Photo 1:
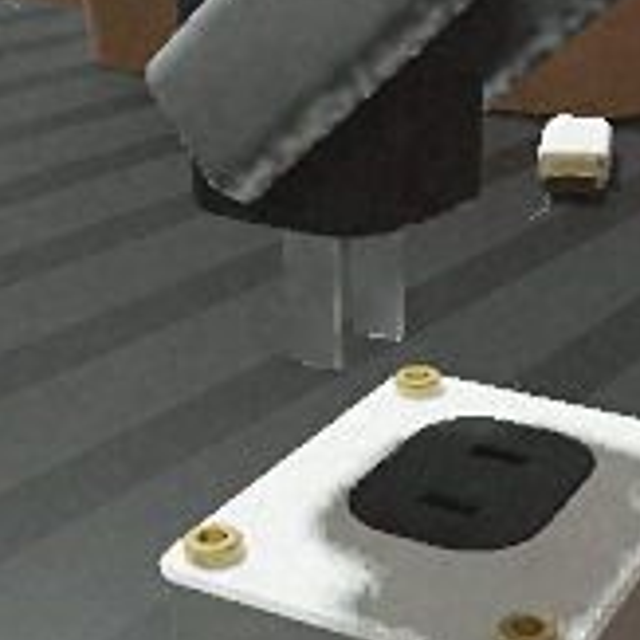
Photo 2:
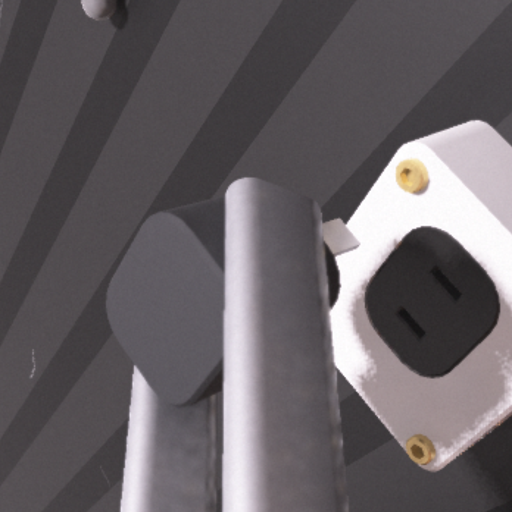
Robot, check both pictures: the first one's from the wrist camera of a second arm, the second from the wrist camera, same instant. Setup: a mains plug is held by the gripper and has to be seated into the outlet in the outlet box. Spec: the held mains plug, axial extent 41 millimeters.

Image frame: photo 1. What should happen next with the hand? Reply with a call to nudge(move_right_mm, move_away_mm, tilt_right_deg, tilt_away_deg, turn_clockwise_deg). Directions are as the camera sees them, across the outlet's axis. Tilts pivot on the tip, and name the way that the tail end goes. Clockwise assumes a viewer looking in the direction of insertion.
nudge(13.8, -9.6, -3, -5, -2)
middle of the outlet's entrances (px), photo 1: (475,477)
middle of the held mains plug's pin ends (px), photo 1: (348,350)
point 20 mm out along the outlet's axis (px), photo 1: (470,318)
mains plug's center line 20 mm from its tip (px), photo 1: (342,174)
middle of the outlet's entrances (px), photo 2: (427,304)
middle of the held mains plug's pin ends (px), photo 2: (331,255)
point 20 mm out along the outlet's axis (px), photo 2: (359,341)
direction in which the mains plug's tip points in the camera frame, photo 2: [0.69, -0.27, 0.67]
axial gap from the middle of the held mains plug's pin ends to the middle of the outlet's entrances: 12.4 mm
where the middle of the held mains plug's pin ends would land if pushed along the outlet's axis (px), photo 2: (373,236)
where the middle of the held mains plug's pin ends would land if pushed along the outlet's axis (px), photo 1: (356,443)
